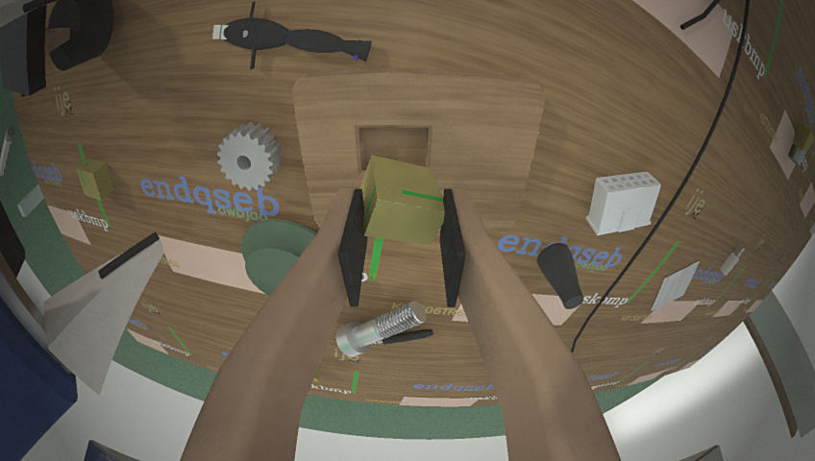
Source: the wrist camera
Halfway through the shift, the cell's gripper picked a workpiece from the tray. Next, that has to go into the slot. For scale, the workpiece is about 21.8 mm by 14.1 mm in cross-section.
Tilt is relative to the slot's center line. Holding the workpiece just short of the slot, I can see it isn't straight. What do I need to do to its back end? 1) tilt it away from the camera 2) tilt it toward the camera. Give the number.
2

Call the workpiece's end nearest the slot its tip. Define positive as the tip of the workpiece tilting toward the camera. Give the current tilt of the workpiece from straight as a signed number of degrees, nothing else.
5

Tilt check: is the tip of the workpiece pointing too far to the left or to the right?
left

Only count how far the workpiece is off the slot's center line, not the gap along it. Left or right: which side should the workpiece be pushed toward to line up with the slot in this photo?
left

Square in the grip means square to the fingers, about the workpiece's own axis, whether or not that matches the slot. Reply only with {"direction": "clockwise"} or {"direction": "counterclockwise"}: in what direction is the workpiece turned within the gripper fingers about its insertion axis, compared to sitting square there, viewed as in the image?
{"direction": "clockwise"}

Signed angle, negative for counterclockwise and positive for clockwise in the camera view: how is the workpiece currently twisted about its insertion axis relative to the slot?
19°

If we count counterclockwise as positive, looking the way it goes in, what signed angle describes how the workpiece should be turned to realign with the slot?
19°

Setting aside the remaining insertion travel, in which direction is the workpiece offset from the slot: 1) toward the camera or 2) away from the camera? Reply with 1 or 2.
2
